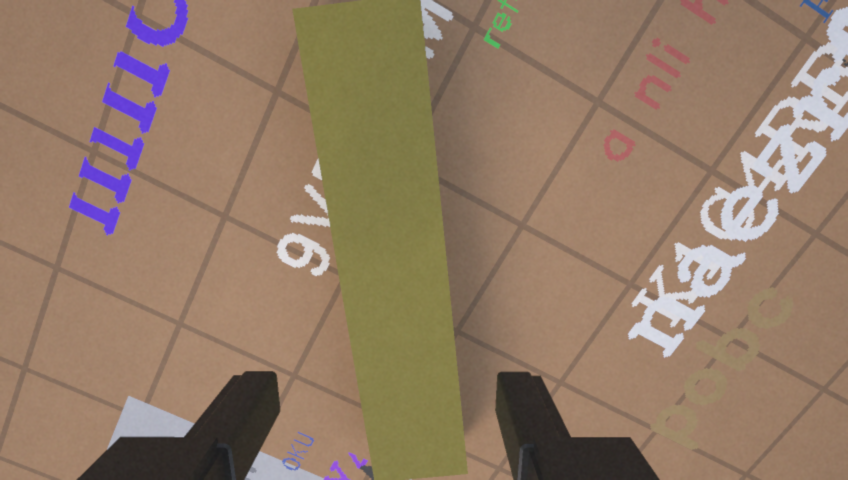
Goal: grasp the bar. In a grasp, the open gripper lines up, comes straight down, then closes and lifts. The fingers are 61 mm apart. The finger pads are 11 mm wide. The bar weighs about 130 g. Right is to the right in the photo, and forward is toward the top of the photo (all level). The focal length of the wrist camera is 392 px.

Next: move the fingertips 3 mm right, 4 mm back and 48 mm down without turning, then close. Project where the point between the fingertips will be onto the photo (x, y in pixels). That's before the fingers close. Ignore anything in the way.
[405, 326]

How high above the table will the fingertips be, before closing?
10 mm

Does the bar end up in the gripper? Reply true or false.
true
